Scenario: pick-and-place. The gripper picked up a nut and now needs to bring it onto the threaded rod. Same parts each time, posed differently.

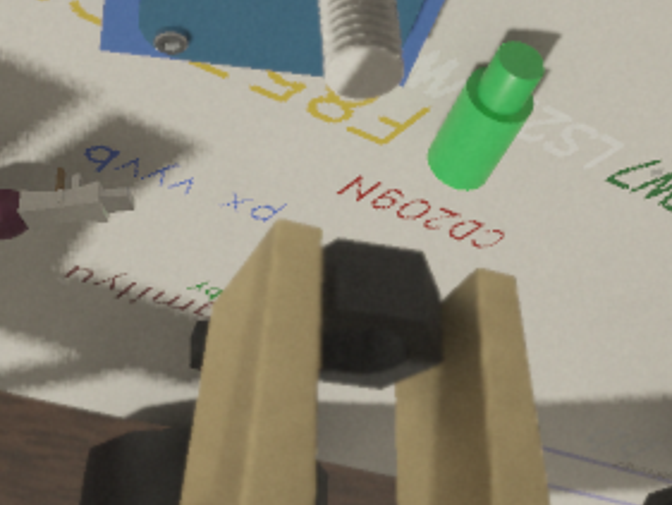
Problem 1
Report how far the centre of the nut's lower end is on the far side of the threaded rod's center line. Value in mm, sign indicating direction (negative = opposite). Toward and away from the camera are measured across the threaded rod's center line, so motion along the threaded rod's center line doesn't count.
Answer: 2.8

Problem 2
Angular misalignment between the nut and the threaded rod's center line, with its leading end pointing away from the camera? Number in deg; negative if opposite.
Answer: 2

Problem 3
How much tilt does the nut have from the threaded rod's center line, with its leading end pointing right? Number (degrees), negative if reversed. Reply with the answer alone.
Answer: 4

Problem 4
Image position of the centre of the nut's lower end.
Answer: [360, 281]

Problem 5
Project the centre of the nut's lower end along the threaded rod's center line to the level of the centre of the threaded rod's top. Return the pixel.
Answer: [345, 92]

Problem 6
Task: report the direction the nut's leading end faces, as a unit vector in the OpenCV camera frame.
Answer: [0.01, -0.79, 0.62]

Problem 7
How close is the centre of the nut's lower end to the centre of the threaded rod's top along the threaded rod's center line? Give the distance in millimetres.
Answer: 26.3 mm

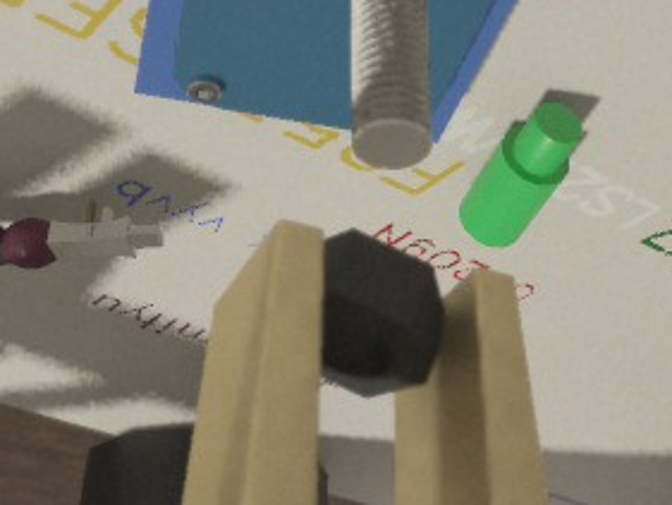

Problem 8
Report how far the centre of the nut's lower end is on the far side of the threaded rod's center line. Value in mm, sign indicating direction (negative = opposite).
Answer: 0.1

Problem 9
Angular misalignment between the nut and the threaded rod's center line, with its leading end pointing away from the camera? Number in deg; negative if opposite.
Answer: 9

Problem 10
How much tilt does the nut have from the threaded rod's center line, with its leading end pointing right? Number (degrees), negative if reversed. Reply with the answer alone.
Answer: 19

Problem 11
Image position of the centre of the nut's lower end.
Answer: [372, 284]

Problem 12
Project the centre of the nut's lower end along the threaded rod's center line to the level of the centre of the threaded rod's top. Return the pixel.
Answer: [371, 148]

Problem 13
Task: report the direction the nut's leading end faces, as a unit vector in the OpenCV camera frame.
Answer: [0.33, -0.67, 0.67]

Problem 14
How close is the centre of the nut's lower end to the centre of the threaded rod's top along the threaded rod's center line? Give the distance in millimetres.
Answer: 18.4 mm

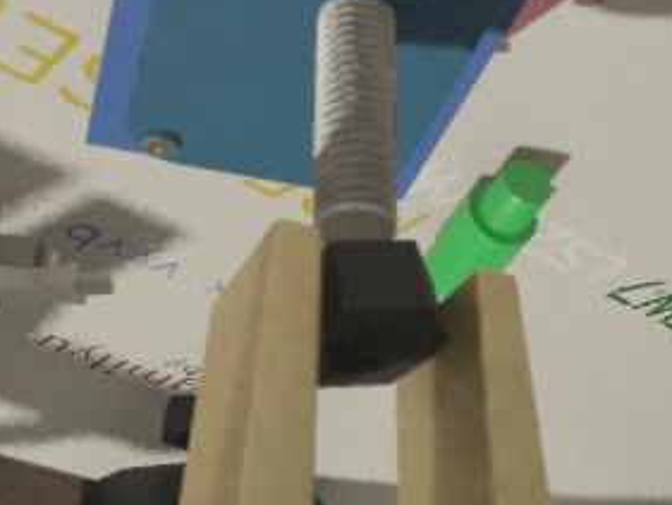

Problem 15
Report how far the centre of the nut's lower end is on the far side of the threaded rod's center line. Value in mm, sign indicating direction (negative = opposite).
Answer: -0.1

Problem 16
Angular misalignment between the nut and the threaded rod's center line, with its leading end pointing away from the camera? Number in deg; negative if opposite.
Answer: 2

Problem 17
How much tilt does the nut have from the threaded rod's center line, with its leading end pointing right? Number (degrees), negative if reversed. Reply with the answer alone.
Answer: -11

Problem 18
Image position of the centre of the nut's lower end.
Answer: [354, 280]

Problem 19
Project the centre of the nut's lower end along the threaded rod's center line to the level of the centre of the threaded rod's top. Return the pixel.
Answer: [354, 231]

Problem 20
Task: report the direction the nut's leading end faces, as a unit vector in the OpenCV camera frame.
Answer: [-0.19, -0.76, 0.62]

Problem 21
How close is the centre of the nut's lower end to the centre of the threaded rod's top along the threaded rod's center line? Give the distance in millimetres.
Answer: 6.3 mm

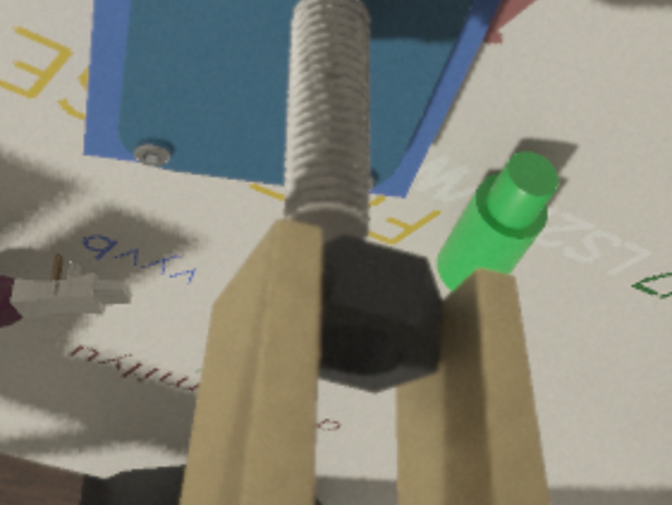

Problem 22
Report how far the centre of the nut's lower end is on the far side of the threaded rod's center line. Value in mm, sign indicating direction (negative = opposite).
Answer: 1.3

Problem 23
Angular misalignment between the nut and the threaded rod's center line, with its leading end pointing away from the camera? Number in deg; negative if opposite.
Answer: 3

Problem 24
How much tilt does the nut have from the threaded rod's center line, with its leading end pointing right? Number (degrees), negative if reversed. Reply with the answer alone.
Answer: 8

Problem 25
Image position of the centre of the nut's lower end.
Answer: [365, 282]

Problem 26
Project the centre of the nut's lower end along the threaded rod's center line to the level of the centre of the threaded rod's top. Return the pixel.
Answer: [365, 238]

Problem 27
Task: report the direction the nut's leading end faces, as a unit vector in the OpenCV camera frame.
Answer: [0.14, -0.76, 0.64]

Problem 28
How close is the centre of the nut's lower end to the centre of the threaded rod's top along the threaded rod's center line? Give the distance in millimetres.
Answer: 5.6 mm

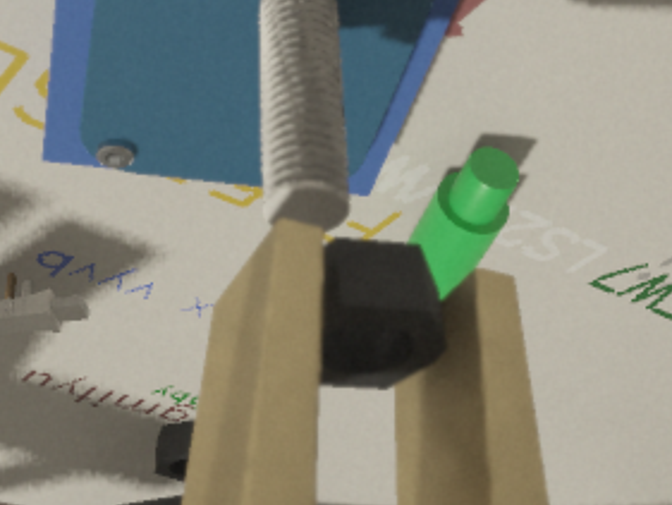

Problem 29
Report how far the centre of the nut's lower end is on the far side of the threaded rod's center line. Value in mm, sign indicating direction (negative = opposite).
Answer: 3.5

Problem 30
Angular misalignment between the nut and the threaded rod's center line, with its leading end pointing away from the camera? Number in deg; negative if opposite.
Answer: 2

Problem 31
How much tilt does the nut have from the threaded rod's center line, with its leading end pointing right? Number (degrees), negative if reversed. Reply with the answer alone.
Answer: -1

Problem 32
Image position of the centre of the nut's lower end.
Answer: [358, 281]

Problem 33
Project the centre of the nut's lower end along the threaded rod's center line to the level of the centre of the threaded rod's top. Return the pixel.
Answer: [354, 227]

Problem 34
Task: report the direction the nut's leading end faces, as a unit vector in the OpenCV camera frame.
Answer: [-0.09, -0.75, 0.65]

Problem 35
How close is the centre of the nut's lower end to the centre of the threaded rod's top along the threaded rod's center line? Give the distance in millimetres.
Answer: 7.1 mm

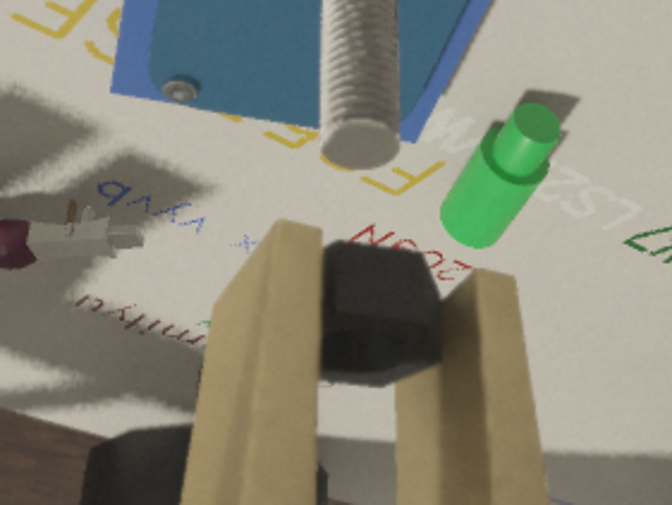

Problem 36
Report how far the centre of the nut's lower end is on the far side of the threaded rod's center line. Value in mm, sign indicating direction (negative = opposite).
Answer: 0.0

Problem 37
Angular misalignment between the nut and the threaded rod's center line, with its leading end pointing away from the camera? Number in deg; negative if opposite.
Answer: 0

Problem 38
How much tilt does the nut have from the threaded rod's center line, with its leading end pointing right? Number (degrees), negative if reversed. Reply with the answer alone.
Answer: 0

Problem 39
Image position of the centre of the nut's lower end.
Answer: [360, 280]

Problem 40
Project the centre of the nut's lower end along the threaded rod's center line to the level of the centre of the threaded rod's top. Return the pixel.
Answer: [360, 148]

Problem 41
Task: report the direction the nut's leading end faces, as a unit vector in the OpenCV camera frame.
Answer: [0.00, -0.80, 0.60]

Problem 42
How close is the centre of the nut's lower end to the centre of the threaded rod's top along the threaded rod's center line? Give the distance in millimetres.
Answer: 17.9 mm

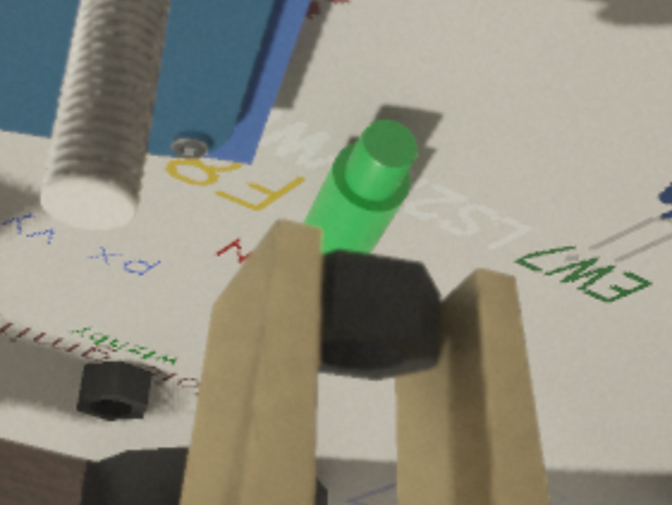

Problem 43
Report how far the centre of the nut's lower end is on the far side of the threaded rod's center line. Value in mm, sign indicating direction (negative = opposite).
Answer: 8.4

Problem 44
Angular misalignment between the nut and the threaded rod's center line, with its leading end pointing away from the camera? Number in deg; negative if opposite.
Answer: -7

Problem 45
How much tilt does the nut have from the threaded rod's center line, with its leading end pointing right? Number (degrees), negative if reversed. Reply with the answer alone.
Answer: 2

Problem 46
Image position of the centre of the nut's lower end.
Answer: [361, 279]

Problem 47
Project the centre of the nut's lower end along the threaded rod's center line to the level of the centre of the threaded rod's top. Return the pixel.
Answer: [361, 270]

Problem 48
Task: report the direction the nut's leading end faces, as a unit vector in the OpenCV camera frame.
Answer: [0.07, -0.88, 0.47]

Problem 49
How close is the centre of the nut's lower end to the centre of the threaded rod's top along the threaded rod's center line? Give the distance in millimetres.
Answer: 1.1 mm

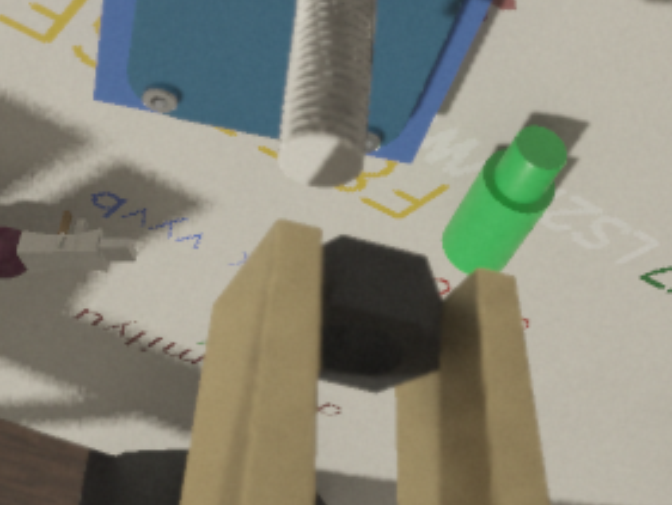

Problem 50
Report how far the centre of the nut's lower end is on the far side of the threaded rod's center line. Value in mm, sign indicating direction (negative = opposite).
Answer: 5.8

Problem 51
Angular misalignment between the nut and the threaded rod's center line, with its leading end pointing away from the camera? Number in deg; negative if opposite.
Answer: 2

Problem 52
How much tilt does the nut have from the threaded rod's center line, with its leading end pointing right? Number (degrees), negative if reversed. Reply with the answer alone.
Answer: 3

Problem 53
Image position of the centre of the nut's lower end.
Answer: [364, 281]

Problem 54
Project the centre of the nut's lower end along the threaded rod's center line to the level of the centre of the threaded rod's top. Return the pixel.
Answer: [369, 198]

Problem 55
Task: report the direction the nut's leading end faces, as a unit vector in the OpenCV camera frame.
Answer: [0.11, -0.76, 0.64]

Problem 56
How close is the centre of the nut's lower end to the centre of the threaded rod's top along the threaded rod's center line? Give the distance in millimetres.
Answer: 11.1 mm
